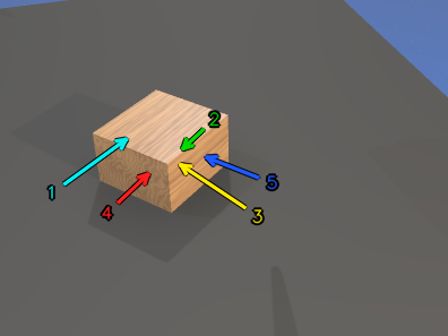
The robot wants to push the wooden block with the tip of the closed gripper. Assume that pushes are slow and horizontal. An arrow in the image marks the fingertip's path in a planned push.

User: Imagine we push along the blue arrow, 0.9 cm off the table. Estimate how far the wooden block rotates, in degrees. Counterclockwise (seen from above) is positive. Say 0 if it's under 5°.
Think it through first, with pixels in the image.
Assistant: The push goes from [257, 177] to [206, 157].
In the image, it goes mostly left.
The center of mass is at [163, 148]. Projected to the push's height, it's at [164, 160].
The push's line passes above the center of mass.
Pushing left, above the center of mass, turns it counterclockwise.
Answer: 12
